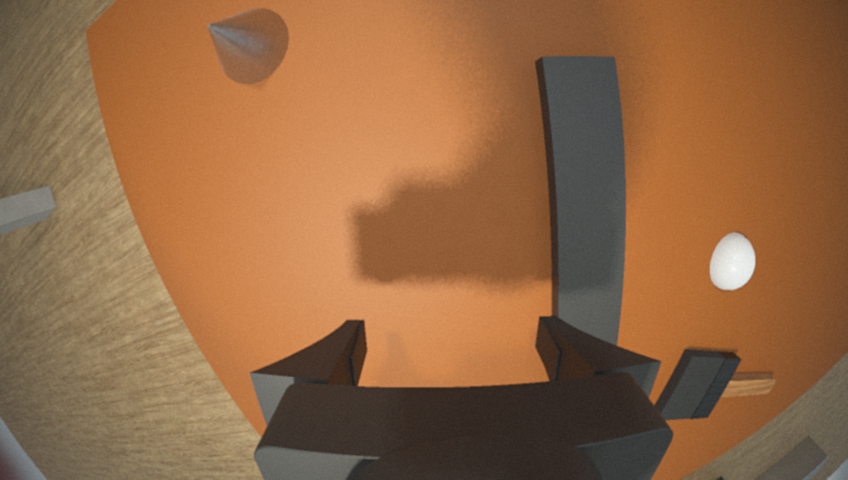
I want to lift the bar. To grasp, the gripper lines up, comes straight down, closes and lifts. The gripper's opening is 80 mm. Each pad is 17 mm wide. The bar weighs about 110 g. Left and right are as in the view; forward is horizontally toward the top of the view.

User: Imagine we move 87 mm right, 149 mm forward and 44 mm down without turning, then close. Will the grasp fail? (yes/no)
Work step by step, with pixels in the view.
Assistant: Open fingertips: [539, 30] and [662, 50]
Their height above the table: 9 mm
Way in: clear.
Between the pads: nothing. They close 3 mm to the side of it.
Answer: yes
